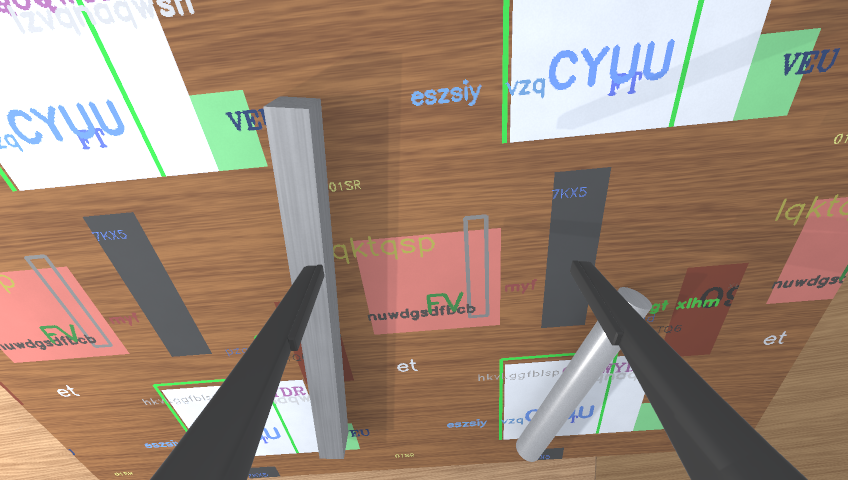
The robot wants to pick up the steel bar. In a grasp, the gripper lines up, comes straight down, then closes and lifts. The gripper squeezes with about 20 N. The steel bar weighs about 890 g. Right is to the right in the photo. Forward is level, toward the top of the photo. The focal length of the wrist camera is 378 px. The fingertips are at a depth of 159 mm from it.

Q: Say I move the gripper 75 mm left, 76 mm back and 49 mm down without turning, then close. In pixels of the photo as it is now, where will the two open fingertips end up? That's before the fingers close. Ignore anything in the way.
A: (238, 323) and (402, 320)

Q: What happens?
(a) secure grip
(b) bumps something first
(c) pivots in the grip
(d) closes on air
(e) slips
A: a
